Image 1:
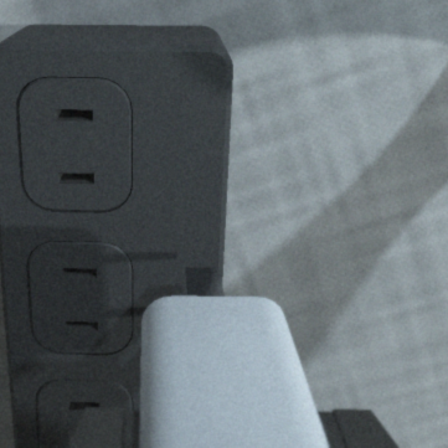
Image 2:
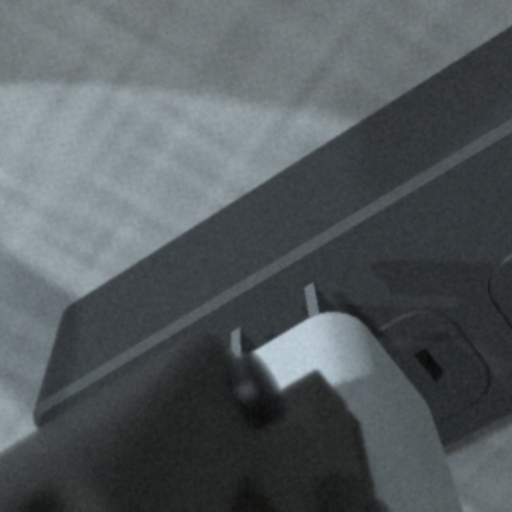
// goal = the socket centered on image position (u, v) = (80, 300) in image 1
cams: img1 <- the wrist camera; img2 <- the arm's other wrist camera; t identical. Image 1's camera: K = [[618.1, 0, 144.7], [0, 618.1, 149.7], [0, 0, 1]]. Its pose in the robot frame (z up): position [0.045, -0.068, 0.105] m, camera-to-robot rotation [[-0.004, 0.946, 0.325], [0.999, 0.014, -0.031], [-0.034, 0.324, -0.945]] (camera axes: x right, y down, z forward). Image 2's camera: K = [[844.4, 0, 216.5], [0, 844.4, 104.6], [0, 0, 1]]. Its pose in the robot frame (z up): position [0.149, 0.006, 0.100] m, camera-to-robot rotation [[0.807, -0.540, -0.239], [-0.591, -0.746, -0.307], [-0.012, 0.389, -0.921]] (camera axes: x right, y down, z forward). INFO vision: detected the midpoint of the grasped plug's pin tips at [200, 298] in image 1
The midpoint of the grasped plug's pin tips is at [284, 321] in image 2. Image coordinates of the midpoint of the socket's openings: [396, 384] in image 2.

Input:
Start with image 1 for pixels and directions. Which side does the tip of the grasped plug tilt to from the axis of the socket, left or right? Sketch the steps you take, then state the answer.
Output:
Tip at [200, 298]
30 mm back along its center line: [216, 414]
If it were straight, that would be at [211, 409]
The difference has a component of 6.1 px right
At about 6.72 px/mm, that's 6.1 / 6.72 = 0.9 mm
Its rear end leans asin(0.9 / 30) = 2° that way, so its tip points left
Answer: Left
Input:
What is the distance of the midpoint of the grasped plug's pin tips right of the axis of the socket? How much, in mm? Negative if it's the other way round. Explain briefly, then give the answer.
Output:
Tip at [200, 298], socket at [80, 300]
Gap along the axis ≈ 6.3 mm
Pushed straight in, it lands at [199, 281]
Its miss has a component of 116.8 px right
Scale that way ≈ 4.85 px/mm
Offset = 116.8 / 4.85 = 24.1 mm
Answer: 24.1
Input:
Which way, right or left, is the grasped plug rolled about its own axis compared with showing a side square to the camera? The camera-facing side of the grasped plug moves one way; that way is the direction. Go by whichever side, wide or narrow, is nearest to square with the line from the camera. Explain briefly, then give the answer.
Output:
Across its tip, its midline runs from [184, 298] to [217, 298]
Square to the camera, that would run from [184, 300] to [217, 296]
So it's rolled about 9° right
Answer: Right
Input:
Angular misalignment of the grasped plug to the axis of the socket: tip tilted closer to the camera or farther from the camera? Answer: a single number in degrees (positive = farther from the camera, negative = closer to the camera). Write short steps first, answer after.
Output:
Tip at [200, 298]
30 mm back along its center line: [216, 414]
If it were straight, that would be at [211, 409]
The difference has a component of 4.4 px farther from the camera
At about 5.45 px/mm, that's 4.4 / 5.45 = 0.8 mm
Its rear end leans asin(0.8 / 30) = 2° that way, so its tip points closer to the camera
Answer: -2
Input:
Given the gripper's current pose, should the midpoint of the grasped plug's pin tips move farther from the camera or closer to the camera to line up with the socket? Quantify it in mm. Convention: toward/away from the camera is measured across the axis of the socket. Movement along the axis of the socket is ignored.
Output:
Farther, 6.7 mm
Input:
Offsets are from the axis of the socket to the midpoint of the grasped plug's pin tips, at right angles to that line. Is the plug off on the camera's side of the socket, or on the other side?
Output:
the camera's side
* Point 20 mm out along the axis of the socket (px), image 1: [65, 362]
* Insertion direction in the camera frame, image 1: [0.03, -0.32, 0.95]
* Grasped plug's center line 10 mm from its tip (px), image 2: [289, 366]
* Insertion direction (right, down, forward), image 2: [0.01, -0.39, 0.92]
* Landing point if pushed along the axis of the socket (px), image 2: [281, 295]
